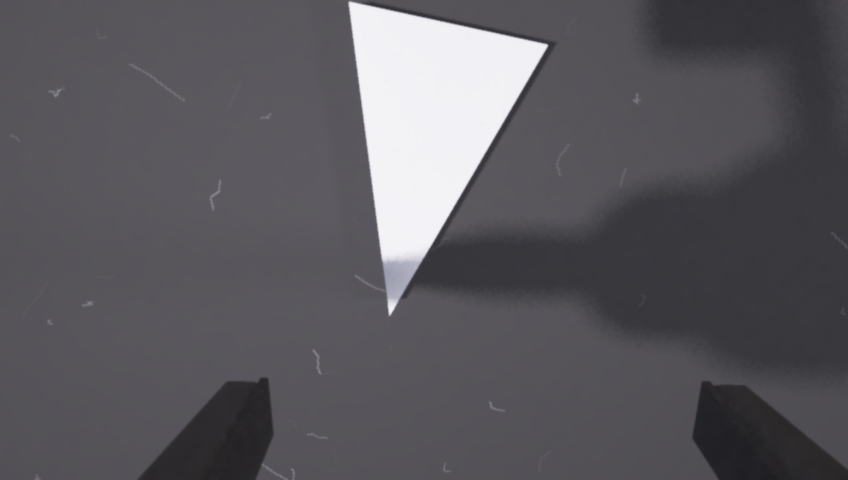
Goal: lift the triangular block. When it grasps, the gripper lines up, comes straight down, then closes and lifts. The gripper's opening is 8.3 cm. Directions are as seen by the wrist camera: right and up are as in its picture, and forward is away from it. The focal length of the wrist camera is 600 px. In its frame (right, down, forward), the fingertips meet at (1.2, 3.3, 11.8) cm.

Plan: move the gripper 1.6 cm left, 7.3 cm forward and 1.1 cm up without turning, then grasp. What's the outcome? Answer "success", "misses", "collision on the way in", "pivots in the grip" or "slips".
success

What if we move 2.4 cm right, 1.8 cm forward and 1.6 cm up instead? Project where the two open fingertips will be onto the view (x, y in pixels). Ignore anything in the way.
(396, 315) and (764, 317)

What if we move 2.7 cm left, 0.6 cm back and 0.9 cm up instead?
(115, 369) and (562, 372)

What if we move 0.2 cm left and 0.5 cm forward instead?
(265, 399) and (673, 402)
